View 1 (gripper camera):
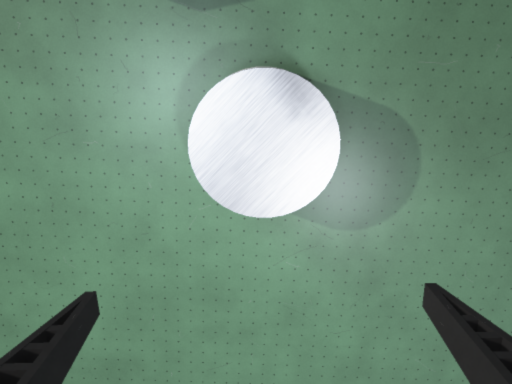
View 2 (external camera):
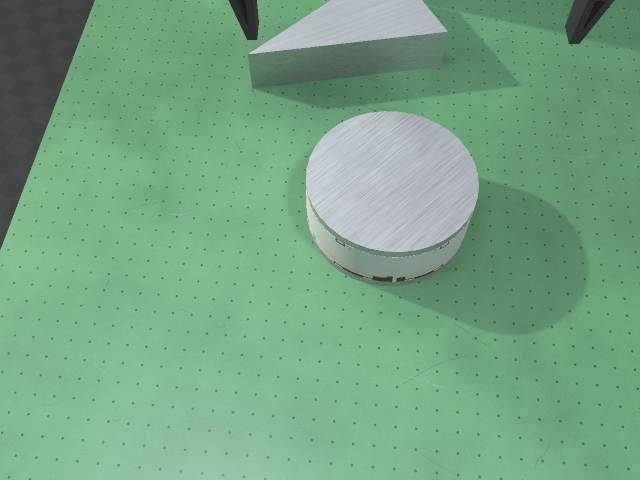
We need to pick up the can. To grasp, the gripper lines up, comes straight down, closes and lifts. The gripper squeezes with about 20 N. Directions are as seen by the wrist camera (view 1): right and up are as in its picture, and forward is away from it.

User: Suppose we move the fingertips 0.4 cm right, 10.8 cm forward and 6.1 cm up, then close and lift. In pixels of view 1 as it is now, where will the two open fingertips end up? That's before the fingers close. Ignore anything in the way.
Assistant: (176, 145) and (353, 140)

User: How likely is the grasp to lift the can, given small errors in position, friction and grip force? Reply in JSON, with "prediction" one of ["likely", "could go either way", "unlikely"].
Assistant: {"prediction": "likely"}
